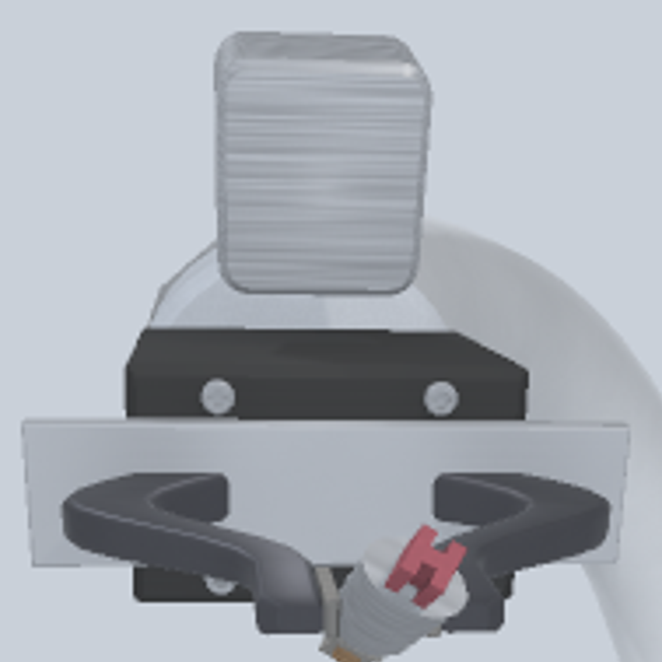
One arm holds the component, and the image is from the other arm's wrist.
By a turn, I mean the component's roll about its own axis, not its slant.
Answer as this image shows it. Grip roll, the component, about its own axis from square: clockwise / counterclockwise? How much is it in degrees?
Clockwise, 30 degrees
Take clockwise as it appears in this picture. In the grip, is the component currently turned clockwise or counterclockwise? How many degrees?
Clockwise, 30 degrees
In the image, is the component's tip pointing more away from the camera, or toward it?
Toward
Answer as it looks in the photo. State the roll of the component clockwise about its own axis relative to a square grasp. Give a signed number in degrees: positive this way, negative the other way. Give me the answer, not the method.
30
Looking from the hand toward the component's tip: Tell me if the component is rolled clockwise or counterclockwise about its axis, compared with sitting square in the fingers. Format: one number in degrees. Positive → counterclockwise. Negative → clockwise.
30
